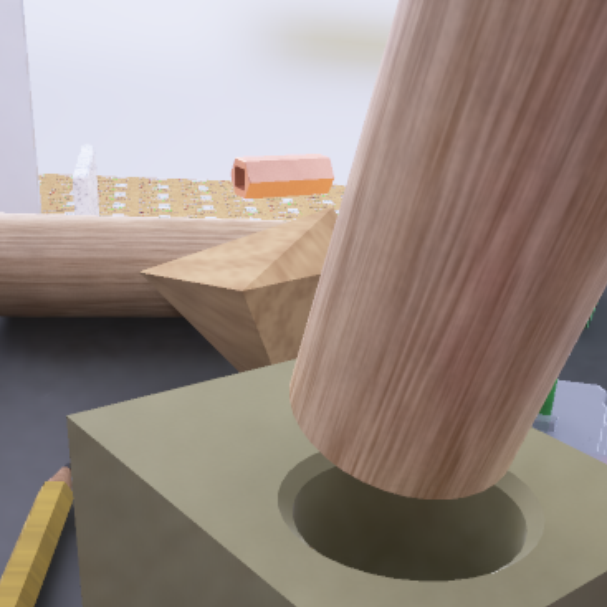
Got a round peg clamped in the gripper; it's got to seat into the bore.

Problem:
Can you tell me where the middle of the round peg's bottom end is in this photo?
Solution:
(405, 411)
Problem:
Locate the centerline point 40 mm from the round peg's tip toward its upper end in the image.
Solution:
(522, 120)
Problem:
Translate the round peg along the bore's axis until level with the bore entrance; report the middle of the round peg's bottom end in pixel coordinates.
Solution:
(396, 494)
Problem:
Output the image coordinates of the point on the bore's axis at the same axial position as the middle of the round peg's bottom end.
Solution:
(421, 417)
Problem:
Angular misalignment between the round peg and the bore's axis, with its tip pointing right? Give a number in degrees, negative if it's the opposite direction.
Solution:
-13
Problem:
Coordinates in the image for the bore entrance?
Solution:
(411, 501)
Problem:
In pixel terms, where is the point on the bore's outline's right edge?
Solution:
(529, 514)
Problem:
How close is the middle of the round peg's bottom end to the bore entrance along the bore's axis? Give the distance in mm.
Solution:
12.4 mm
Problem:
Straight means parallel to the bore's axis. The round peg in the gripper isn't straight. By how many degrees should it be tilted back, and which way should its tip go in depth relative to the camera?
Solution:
14°, tip toward the camera
